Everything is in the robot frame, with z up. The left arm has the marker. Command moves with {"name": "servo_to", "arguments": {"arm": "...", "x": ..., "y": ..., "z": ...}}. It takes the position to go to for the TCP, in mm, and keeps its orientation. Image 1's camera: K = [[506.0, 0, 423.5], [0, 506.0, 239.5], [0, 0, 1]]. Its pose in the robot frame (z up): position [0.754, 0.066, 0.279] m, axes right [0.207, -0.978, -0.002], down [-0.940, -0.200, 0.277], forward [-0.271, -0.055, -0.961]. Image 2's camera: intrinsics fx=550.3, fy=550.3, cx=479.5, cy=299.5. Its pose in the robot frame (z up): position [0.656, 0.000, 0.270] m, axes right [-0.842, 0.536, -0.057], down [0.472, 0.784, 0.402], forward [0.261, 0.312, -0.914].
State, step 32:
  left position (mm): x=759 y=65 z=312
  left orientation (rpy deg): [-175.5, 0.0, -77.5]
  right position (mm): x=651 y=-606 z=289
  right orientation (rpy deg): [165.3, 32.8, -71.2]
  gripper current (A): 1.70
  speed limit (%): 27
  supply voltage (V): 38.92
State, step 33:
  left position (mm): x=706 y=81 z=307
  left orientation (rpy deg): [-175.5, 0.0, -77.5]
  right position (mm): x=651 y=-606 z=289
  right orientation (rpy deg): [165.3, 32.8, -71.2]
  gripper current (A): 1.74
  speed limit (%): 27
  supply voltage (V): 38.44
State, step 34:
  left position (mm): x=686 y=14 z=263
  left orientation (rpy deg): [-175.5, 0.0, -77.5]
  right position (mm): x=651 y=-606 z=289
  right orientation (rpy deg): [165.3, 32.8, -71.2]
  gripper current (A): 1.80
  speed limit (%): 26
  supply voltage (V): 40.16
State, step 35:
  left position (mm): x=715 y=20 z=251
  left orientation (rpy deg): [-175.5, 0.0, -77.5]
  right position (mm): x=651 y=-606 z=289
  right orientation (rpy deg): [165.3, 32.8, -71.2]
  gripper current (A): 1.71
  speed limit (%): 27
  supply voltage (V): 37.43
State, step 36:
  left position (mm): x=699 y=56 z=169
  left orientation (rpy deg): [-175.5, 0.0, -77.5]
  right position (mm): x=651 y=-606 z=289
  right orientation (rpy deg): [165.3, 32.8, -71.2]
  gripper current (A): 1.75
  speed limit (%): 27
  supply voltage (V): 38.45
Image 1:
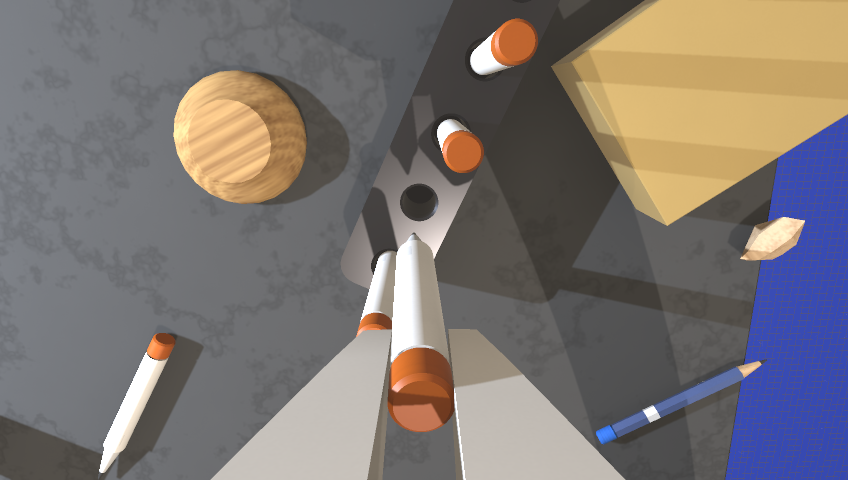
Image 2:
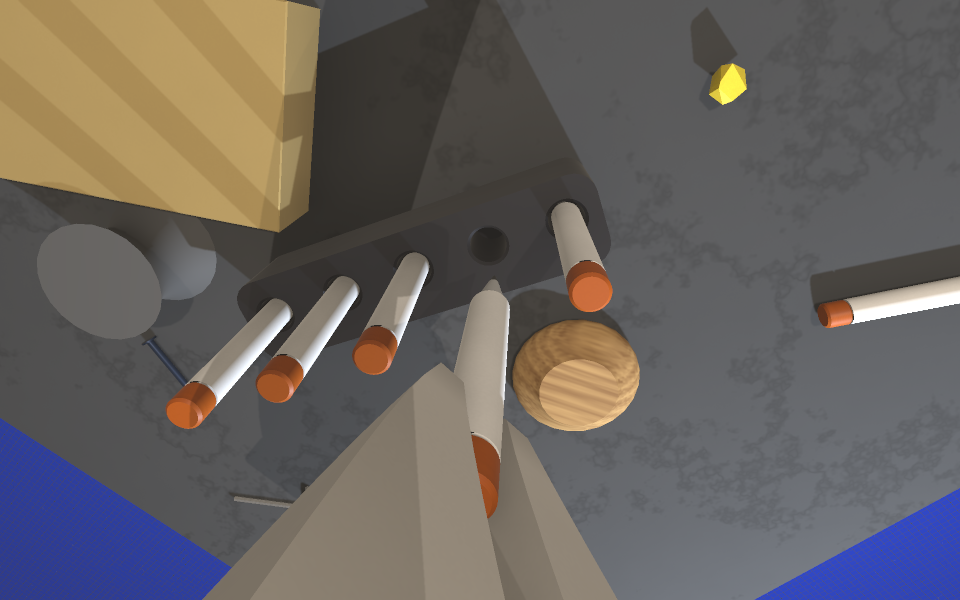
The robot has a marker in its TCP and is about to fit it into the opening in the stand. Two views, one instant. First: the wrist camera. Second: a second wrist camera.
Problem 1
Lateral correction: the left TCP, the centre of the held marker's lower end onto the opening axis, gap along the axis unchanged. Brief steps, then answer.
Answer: Now at x=699 y=56 z=169
Move by x=4 y=-1 z=0
x: 699 + 4 = 703
y: 56 - 1 = 55
z: 169 + 0 = 169
Answer: {"name": "servo_to", "arguments": {"arm": "left", "x": 703, "y": 55, "z": 169}}
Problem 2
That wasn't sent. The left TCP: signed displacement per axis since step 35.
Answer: x=-16 y=36 z=-82
